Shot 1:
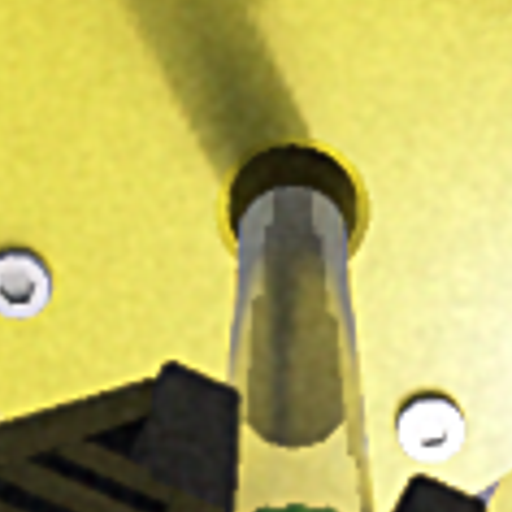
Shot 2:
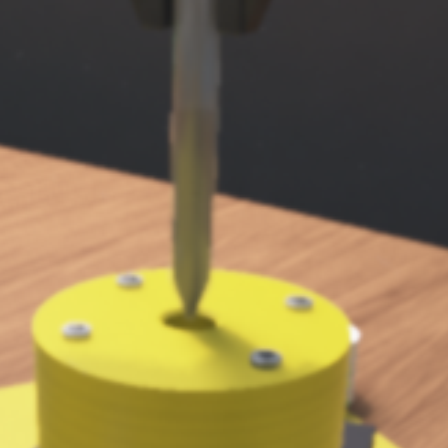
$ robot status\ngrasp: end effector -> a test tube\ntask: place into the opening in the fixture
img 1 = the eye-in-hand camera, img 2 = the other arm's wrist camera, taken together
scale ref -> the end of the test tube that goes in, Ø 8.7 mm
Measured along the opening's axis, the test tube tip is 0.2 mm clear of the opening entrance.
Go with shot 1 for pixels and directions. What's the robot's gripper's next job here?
It's lined up and straight, so slide it straight in.
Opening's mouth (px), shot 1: (292, 211)
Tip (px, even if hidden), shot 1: (292, 212)
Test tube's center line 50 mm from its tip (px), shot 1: (294, 443)
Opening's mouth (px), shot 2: (190, 318)
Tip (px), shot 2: (190, 318)
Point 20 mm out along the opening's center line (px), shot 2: (192, 223)
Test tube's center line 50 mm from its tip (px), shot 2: (196, 69)
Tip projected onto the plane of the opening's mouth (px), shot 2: (190, 318)
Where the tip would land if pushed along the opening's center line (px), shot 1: (292, 212)
